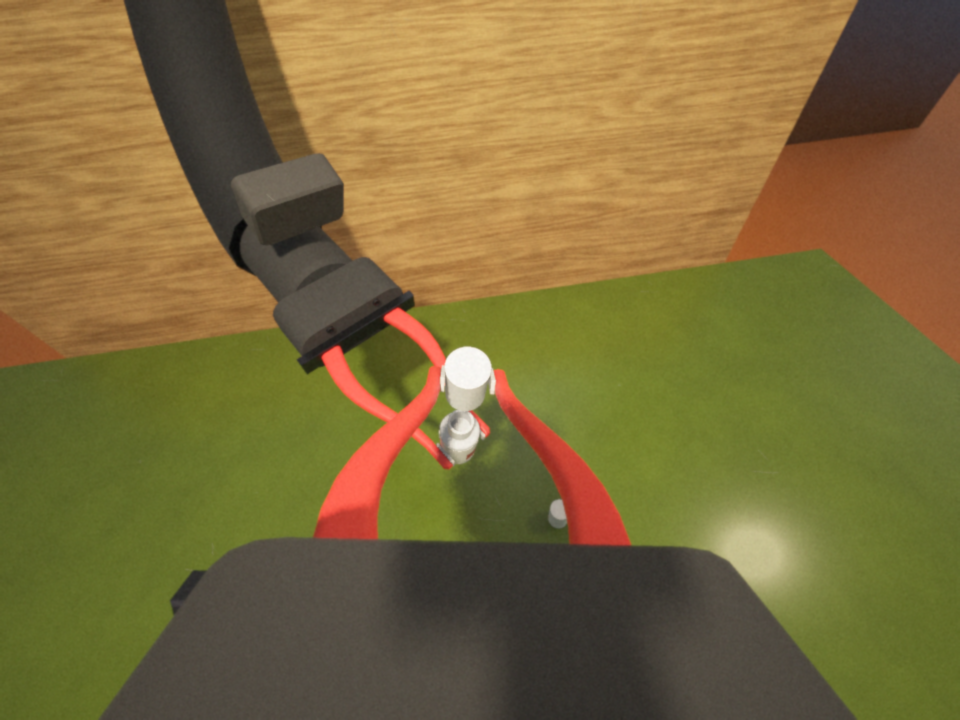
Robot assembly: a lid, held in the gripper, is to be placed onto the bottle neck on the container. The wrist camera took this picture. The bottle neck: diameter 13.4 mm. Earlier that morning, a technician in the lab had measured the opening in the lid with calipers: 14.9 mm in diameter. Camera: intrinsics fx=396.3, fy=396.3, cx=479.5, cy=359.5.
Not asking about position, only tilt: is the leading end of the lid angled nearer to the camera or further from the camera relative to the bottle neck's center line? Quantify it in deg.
further, 0.9°
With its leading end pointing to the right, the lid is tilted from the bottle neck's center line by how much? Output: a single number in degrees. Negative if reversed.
0.4
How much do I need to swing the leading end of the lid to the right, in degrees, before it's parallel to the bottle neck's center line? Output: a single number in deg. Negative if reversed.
-0.4
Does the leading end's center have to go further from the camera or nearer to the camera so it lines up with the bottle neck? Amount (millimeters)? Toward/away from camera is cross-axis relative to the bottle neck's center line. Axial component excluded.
nearer, 3.2 mm
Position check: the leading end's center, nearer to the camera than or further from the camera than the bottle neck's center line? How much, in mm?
further, 3.2 mm
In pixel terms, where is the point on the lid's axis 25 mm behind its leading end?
(468, 368)
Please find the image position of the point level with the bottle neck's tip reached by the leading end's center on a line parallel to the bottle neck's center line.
(462, 415)
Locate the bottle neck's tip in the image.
(460, 421)
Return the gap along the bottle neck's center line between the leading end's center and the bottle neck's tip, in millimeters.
30.3 mm
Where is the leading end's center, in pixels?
(465, 392)
